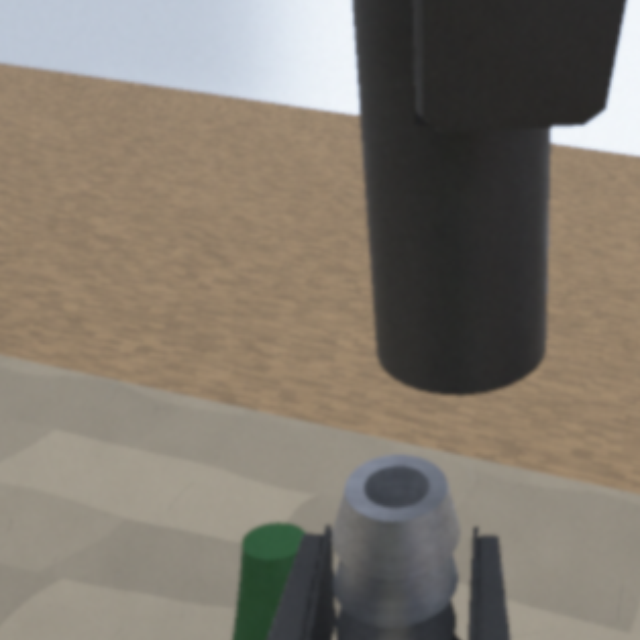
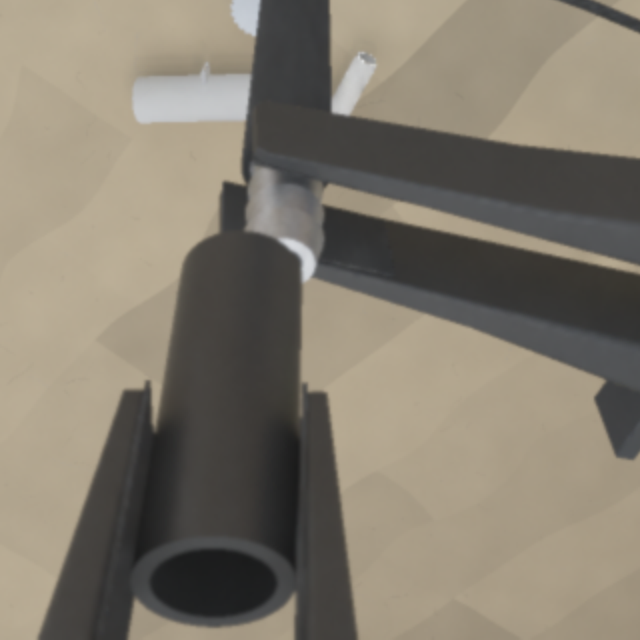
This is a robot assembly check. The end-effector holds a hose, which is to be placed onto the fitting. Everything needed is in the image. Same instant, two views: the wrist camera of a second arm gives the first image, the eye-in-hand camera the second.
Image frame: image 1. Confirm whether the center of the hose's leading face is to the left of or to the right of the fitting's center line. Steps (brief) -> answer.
Leading end at (462, 347), fitting at (396, 486)
Gap along the axis ≈ 13.1 mm
Pushed straight on, it lands at (458, 440)
Its miss has a component of 60.9 px to the right
Scale that way ≈ 8.74 px/mm
Offset = 60.9 / 8.74 = 7.0 mm
Answer: Right
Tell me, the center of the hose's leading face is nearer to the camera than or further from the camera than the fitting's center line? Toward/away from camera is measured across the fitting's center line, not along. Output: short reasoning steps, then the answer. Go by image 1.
Image 1: leading end at (462, 347), fitting at (396, 486)
Image 2: leading end at (242, 274), fitting at (282, 264)
Let g be the gap along the axis, d the offset away from image 1's camera, and s the offset to the right in image 1
s ≈ 7.0 mm
In image 1 it looks 15.2 mm out along the axis: 0.77 g + 0.64 d - 0.02 s = 15.2
In image 2 it looks -6.2 mm across the axis (right is positive): -0.97 d + 0.25 s = -6.2
Solving: g = 13.1 mm, d = 8.2 mm
Answer: Further
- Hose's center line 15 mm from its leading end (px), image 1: (459, 230)
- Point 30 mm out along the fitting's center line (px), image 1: (397, 246)
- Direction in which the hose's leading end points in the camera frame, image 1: [-0.04, 0.88, 0.47]
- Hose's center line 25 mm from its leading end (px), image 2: (230, 402)
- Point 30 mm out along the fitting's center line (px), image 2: (276, 396)
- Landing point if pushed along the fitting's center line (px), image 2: (247, 222)
